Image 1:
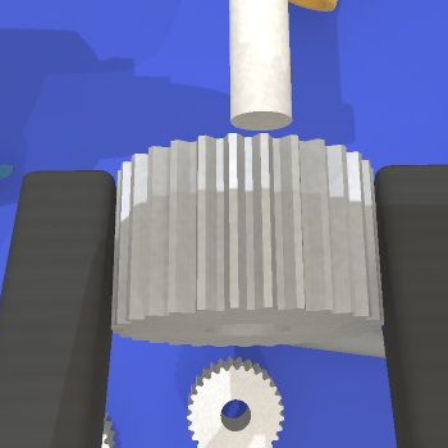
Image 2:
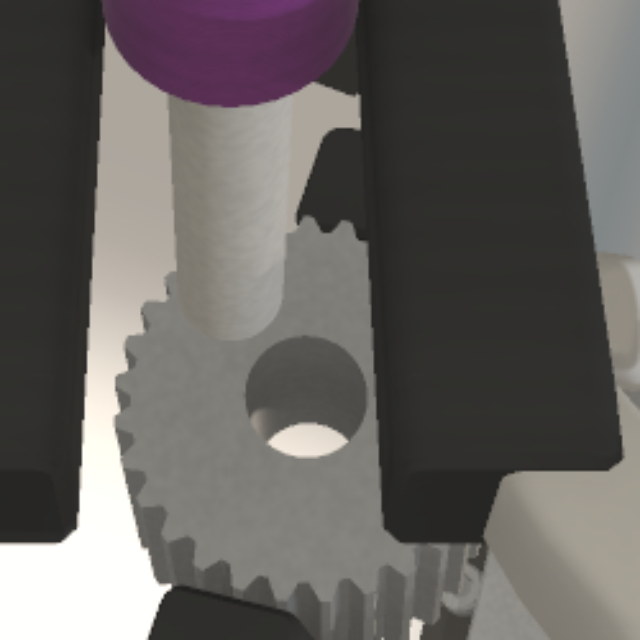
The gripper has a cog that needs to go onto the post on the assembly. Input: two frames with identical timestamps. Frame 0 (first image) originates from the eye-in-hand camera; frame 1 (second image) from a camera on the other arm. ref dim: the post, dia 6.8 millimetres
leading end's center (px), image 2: x=306, y=395
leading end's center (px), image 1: x=245, y=176
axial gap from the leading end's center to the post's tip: 7.9 mm
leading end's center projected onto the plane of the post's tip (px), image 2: x=310, y=346
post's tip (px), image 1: x=261, y=121
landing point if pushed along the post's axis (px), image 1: x=244, y=103
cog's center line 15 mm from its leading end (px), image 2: x=308, y=478
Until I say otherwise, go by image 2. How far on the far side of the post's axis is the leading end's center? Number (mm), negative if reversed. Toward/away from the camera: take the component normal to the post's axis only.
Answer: -3.5
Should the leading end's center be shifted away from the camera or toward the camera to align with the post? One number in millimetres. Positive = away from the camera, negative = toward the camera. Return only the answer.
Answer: +3.5
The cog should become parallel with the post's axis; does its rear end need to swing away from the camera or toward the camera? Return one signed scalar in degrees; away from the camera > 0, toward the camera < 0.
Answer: +0.8
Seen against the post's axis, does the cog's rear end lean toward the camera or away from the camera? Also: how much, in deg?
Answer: toward, 0.8 degrees
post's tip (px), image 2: x=230, y=289
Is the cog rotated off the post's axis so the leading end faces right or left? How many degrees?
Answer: left, 2.6 degrees
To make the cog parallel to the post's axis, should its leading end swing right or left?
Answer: right
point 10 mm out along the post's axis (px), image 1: x=263, y=209
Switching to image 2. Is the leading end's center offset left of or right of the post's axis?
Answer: right
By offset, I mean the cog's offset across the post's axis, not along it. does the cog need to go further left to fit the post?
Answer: yes
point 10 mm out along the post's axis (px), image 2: x=230, y=352
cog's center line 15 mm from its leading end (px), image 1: x=247, y=327
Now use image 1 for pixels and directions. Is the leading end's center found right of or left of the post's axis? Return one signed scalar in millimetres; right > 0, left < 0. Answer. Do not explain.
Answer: -1.8
